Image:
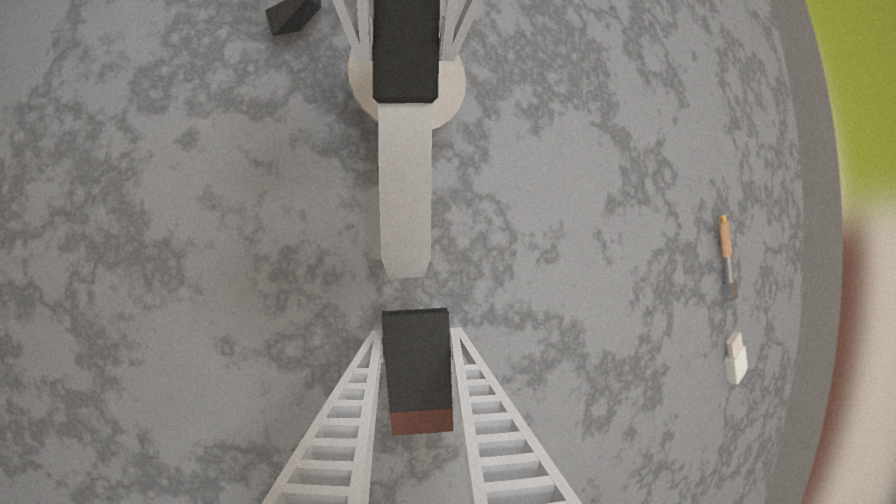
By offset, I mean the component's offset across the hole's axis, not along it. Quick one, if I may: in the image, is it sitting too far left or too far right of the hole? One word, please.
left
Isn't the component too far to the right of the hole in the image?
No
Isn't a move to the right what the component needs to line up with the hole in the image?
Yes
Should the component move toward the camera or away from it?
toward
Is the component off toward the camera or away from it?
away
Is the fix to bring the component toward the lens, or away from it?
Toward the lens, 3.7 mm.
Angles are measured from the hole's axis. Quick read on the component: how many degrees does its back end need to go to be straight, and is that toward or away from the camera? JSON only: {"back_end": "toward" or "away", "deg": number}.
{"back_end": "away", "deg": 14}
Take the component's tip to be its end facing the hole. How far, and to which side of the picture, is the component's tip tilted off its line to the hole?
2° to the left
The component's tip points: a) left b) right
a
